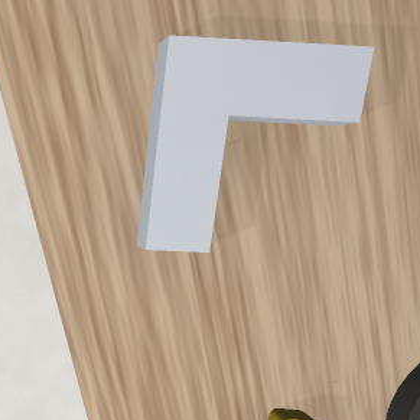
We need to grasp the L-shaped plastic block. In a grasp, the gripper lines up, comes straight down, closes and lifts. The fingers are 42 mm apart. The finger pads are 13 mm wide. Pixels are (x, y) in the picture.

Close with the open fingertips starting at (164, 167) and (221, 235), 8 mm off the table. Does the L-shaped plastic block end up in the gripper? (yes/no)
no
